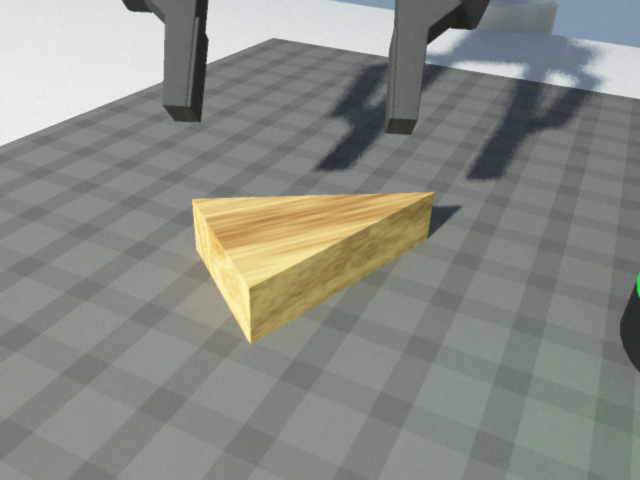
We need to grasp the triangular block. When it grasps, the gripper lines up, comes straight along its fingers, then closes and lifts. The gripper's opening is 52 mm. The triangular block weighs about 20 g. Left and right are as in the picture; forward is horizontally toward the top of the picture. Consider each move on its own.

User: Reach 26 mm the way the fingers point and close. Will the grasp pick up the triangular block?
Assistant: No

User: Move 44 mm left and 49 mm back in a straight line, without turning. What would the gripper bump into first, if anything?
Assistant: Nothing

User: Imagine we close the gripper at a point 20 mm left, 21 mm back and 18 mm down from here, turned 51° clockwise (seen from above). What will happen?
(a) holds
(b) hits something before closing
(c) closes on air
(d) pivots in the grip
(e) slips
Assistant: c

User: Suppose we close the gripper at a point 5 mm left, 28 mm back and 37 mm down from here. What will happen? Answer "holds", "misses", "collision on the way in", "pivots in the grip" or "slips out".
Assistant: slips out

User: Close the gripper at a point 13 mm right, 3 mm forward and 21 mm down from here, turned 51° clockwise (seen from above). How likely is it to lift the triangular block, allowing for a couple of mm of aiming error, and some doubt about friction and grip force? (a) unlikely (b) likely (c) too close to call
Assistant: a

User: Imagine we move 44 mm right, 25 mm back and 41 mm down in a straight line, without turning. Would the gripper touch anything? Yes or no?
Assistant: Yes

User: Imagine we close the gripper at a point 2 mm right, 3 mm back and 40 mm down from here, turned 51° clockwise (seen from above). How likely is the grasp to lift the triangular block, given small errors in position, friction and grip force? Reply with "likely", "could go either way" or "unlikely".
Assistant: likely
